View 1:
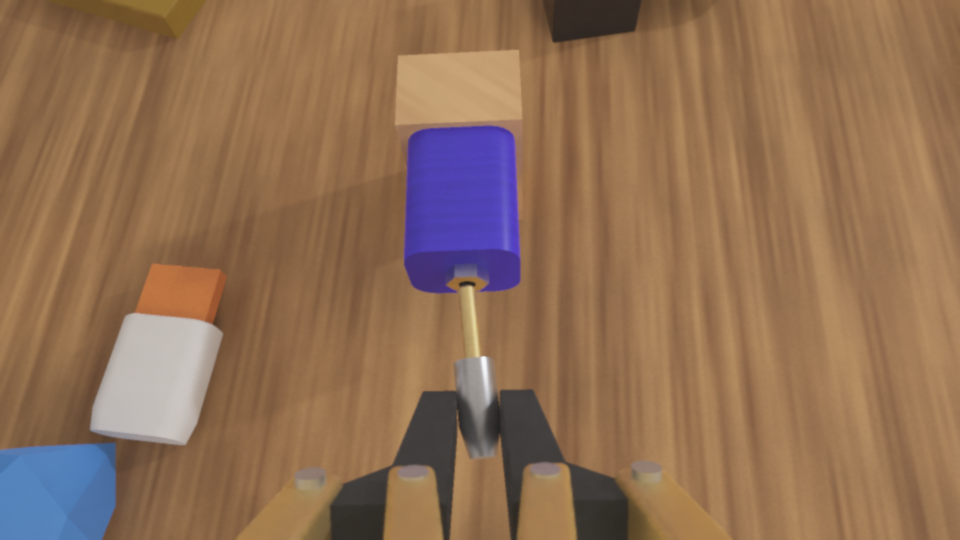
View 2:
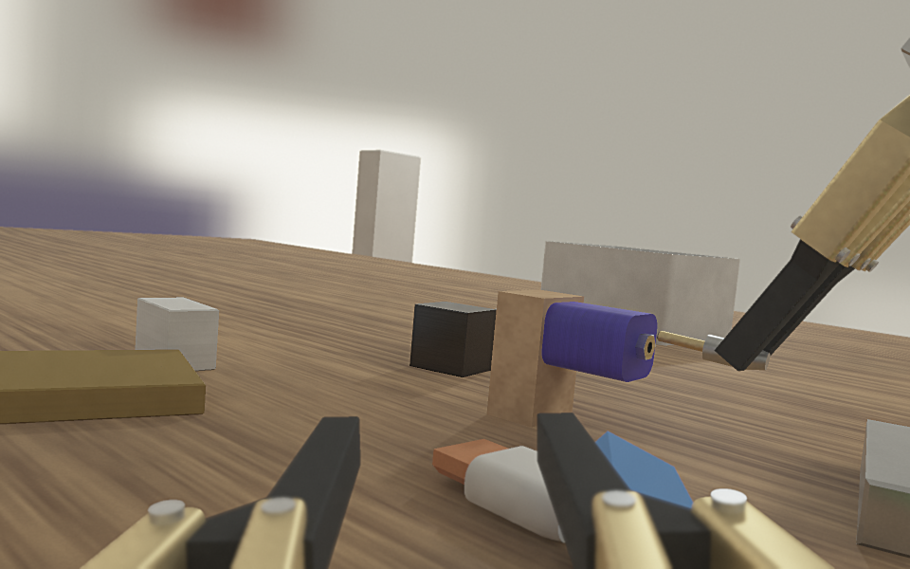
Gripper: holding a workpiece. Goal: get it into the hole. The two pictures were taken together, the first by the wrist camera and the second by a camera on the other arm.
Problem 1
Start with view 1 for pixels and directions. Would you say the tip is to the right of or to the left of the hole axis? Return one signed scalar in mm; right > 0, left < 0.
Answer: -0.2

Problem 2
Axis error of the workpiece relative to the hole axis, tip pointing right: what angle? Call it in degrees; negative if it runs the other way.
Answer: -5

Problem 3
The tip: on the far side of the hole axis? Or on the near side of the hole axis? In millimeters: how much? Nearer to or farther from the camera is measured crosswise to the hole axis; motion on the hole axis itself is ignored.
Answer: Near side, 5.0 mm

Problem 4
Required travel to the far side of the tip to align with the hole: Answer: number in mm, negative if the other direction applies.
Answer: +5.0

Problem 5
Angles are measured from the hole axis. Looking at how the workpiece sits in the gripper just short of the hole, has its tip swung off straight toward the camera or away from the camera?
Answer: Its tip has swung 4° toward the camera.

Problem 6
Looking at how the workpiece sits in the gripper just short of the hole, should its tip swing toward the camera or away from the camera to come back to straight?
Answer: Its tip should swing 4° away from the camera.

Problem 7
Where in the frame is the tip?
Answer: [466, 287]

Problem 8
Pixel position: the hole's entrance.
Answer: [467, 284]

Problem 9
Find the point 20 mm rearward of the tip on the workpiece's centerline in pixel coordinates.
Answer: [474, 370]

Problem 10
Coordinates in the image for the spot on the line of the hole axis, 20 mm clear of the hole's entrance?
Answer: [467, 363]

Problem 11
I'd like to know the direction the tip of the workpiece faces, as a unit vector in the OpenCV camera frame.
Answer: [-0.11, -0.93, 0.35]

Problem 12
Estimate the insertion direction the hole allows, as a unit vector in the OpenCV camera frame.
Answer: [-0.02, -0.91, 0.41]

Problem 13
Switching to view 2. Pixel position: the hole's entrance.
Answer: [649, 347]

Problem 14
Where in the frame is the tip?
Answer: [658, 335]

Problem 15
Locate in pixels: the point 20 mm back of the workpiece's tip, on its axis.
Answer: [712, 348]

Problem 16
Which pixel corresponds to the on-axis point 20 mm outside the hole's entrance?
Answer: [701, 357]

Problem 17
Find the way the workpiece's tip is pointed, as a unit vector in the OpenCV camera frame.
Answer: [-0.82, -0.19, 0.54]

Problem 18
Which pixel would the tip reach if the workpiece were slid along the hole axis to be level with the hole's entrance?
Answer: [651, 334]

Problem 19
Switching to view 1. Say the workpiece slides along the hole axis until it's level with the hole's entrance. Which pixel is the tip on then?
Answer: [466, 276]
